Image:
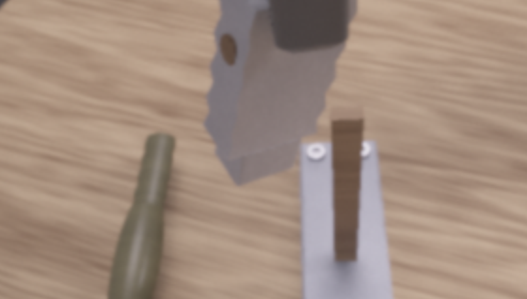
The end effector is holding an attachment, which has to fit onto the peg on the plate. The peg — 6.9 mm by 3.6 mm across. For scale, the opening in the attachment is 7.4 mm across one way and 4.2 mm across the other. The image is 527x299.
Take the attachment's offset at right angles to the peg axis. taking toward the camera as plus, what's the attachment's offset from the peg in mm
+13.2 mm
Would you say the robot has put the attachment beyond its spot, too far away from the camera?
No
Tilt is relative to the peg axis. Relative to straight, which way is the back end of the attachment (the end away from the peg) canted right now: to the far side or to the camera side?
Far side
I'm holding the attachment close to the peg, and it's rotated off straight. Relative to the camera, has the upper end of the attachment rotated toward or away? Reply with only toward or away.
away
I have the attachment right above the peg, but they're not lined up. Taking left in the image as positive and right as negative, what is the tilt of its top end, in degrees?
-15°
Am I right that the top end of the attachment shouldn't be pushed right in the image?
Yes
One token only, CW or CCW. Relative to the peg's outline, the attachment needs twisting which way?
CW
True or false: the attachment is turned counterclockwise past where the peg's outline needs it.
True
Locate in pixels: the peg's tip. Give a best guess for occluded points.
(347, 112)
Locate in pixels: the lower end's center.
(254, 160)
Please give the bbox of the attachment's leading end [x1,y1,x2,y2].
[213, 134, 294, 187]
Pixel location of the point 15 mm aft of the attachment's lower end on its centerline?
(267, 103)
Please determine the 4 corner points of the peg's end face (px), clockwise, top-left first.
(330, 107), (363, 105), (364, 118), (331, 120)
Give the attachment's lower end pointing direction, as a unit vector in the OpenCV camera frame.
[-0.23, 0.61, 0.76]
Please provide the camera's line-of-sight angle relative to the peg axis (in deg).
41
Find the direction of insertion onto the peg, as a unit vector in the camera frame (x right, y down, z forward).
[0.03, 0.56, 0.83]
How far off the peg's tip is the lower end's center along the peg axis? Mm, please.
3.7 mm
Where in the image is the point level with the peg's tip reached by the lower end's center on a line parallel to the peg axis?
(256, 171)
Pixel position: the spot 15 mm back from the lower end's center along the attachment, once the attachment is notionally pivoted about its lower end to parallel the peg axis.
(243, 106)
